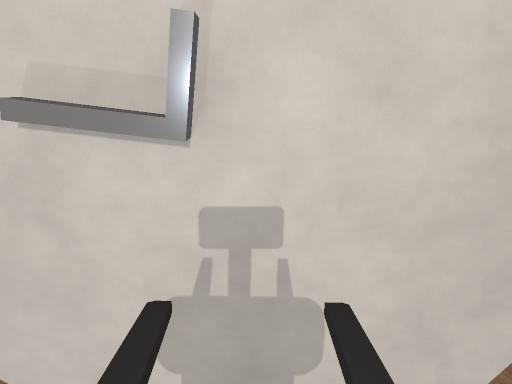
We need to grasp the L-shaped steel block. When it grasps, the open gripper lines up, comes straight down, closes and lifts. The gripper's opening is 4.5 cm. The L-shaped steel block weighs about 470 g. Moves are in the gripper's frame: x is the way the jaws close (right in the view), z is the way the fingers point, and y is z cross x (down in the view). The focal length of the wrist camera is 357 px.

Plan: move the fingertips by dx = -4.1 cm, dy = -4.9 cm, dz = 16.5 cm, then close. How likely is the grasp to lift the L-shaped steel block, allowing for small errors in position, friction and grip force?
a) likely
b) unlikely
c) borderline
a

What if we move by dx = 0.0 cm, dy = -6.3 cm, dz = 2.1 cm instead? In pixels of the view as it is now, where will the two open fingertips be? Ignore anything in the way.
(176, 83) and (325, 86)

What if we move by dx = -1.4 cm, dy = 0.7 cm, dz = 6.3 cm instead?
(172, 239) and (268, 240)

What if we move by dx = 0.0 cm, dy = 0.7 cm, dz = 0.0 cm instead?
(172, 326) and (322, 327)

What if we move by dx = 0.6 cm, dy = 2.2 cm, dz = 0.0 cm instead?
(194, 367) and (338, 368)

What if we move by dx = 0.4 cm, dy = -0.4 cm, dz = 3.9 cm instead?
(203, 239) and (316, 241)

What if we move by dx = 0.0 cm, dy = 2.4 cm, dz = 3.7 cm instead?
(193, 304) and (302, 305)
